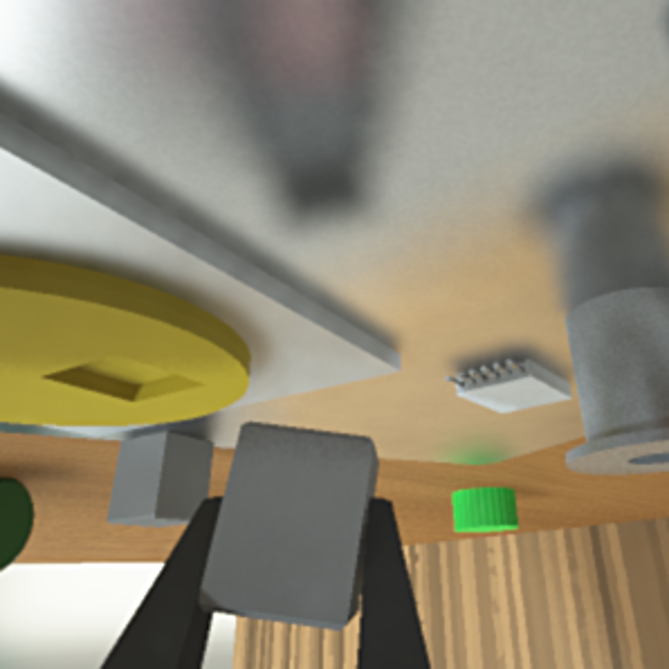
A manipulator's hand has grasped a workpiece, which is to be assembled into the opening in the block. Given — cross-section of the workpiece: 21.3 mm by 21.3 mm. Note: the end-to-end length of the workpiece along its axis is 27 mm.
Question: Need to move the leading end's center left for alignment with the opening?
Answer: yes
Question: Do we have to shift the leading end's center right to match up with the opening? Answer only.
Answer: no
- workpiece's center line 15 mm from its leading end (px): x=299, y=533
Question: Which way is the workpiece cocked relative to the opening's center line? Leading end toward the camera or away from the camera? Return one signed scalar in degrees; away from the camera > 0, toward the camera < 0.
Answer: -5
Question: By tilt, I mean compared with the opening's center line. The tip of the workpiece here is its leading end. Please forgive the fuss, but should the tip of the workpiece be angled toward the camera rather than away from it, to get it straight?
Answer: No
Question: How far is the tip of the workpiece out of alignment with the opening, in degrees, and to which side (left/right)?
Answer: 9 degrees, right
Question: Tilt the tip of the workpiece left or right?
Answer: Left
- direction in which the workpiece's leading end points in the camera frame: [0.12, -0.89, 0.43]
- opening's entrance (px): x=126, y=381
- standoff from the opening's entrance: 16.4 mm
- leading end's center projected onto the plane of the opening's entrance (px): x=319, y=351
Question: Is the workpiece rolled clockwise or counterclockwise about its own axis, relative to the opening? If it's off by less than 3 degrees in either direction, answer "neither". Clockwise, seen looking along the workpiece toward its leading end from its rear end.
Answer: clockwise
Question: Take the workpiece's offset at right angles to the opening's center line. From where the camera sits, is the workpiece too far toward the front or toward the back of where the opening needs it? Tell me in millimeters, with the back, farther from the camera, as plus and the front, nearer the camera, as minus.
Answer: -24.1 mm
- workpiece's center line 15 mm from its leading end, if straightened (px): x=314, y=533
